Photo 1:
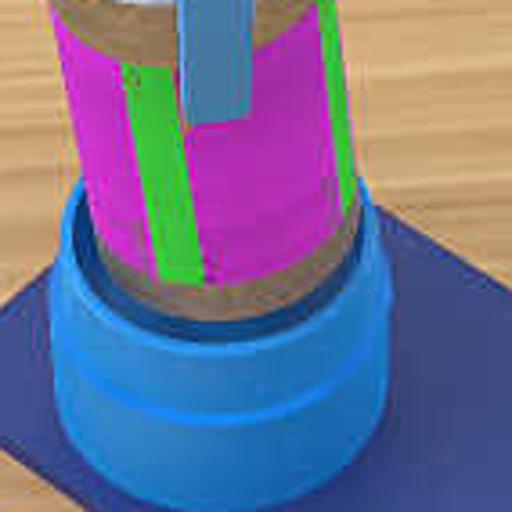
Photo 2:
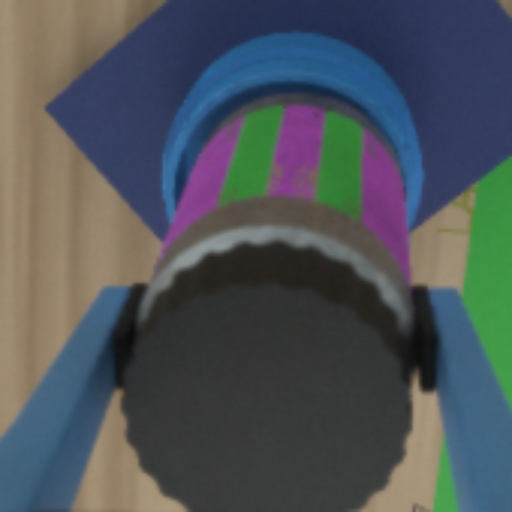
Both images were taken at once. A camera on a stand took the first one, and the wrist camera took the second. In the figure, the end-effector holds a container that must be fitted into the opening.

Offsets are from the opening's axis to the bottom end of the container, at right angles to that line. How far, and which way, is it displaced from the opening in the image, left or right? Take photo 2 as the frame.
1 mm right
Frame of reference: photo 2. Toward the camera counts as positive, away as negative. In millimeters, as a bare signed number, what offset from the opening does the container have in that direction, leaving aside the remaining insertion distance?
1
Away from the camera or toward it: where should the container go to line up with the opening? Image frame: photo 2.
Away from it
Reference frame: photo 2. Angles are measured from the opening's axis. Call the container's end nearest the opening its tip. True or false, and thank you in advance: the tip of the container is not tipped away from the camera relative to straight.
True
